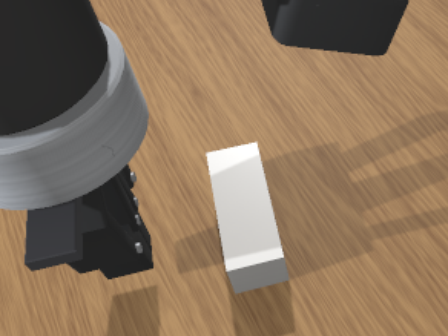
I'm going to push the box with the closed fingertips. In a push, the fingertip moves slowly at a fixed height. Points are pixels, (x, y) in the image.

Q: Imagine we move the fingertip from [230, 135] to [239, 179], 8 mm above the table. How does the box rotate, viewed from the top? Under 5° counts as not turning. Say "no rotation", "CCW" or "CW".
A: no rotation
